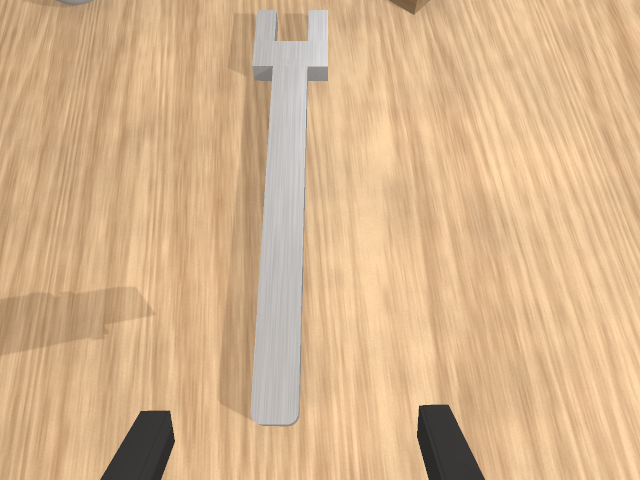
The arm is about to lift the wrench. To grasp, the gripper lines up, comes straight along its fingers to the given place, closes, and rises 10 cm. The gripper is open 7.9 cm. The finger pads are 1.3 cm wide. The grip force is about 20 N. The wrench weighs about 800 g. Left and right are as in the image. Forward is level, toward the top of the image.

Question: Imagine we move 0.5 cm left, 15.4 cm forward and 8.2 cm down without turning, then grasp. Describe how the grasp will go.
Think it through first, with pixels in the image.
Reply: Open fingertips: [235, 165] and [364, 162]
Their height above the table: 1.2 cm
Way in: clear.
The fingers overlap it by 0.8 cm from their tips.
Width at the pads: 2.3 cm
Once gripped, the pads press on it head-on.
Weight: about 800 g
Center of mass: [286, 163]
The pads can hold that.
Answer: It's held firmly, and lifts cleanly.

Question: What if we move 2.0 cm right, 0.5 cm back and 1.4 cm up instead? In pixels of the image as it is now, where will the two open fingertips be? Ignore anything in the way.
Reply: [226, 441] and [497, 435]

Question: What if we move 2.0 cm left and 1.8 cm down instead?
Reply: [131, 428] and [352, 424]

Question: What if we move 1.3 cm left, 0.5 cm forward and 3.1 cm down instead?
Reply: [163, 417] and [367, 413]

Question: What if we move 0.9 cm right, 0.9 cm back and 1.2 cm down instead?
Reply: [204, 457] and [438, 452]

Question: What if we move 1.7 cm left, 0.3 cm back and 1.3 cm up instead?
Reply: [100, 433] and [368, 427]

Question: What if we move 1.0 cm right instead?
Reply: [203, 426] and [448, 420]
